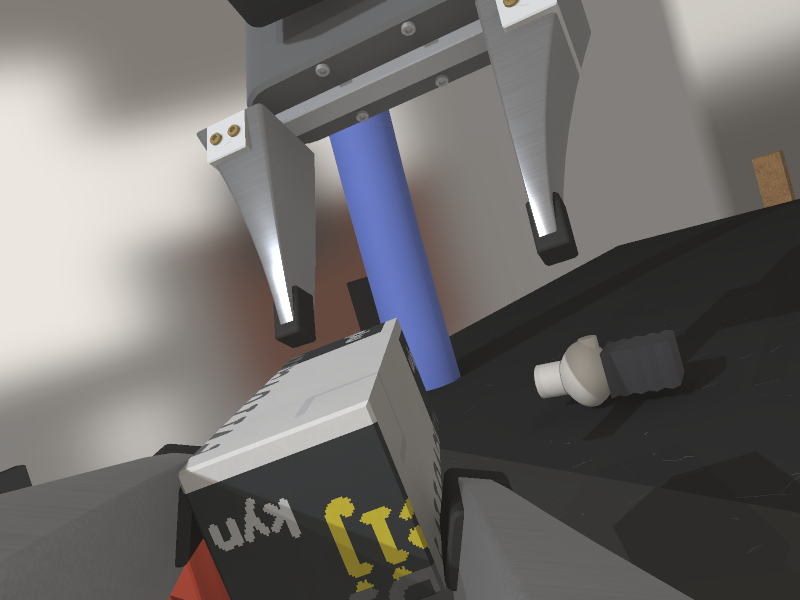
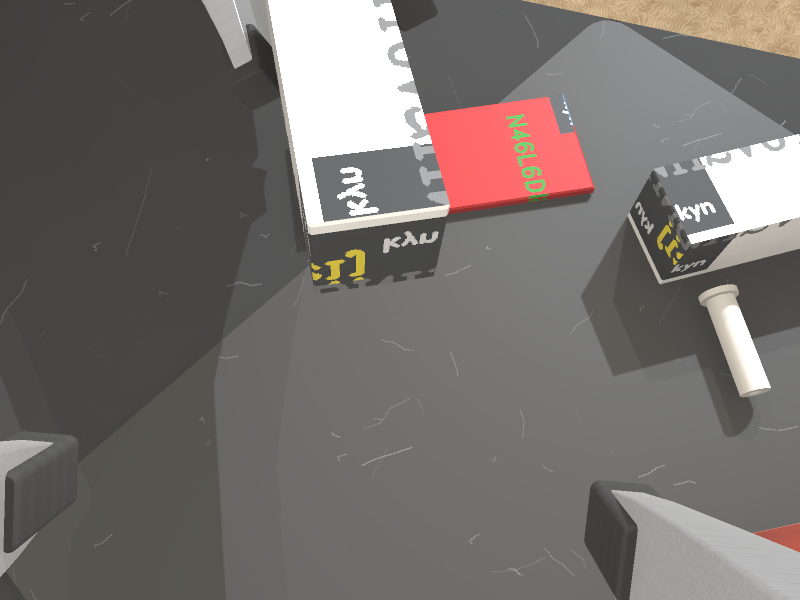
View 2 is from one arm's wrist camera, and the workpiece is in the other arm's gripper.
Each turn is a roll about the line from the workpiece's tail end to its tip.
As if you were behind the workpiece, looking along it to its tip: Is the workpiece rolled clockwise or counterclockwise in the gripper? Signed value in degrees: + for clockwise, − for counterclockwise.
-26.4
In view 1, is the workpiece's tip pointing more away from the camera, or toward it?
away
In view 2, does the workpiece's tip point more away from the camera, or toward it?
toward
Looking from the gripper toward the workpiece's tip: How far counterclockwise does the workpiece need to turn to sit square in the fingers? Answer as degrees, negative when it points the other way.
-26.4
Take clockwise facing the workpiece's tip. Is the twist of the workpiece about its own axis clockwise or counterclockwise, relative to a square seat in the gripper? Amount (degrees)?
26.4° clockwise
